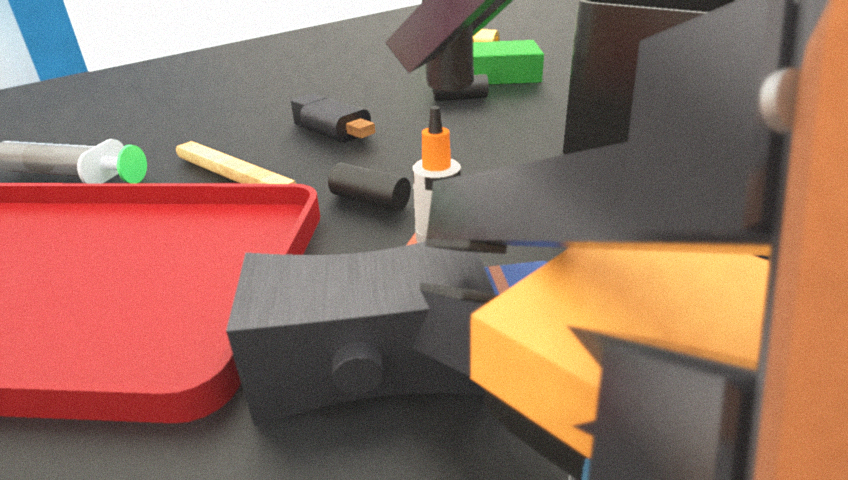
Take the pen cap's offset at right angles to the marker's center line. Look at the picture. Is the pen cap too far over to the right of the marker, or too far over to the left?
right
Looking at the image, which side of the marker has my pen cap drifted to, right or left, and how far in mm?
Right, 5 mm
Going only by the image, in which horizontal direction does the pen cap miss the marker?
Rightward
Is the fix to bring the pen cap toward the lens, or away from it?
Away from the lens, 4 mm.
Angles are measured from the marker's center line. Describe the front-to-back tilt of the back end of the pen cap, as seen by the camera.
Leaning toward the camera
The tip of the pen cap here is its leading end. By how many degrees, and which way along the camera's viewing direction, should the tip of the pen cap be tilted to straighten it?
4° toward the camera
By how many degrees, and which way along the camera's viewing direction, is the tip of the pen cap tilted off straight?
4° away from the camera
